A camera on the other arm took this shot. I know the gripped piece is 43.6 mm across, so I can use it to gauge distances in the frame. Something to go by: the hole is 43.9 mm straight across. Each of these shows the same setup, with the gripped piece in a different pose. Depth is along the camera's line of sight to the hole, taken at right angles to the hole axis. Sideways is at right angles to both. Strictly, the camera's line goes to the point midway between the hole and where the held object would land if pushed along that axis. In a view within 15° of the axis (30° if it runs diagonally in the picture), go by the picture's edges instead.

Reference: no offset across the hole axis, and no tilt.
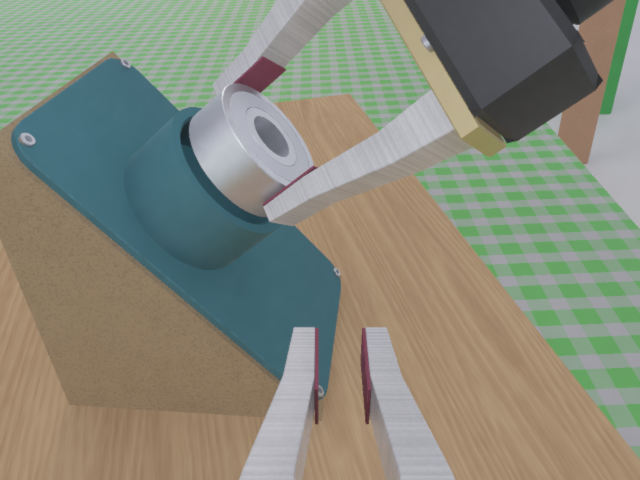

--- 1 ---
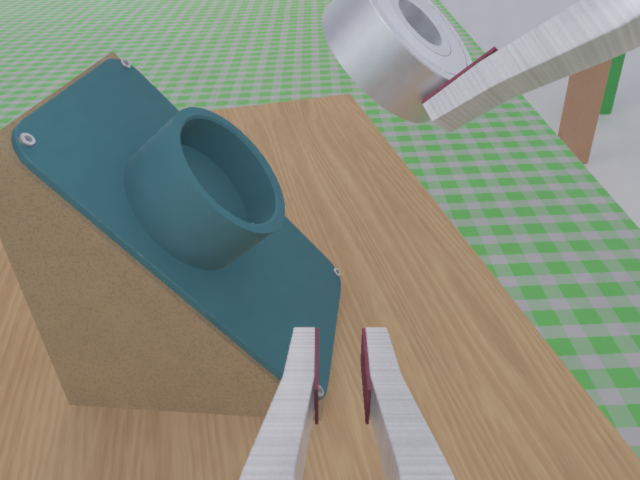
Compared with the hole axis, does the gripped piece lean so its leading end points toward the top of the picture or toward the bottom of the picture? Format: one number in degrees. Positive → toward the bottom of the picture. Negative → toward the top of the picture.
+6
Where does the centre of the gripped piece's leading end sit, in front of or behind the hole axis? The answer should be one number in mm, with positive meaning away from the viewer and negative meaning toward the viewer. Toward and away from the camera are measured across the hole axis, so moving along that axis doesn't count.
-7.5
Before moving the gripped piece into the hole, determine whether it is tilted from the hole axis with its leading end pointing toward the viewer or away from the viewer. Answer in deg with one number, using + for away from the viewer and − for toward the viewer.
+10
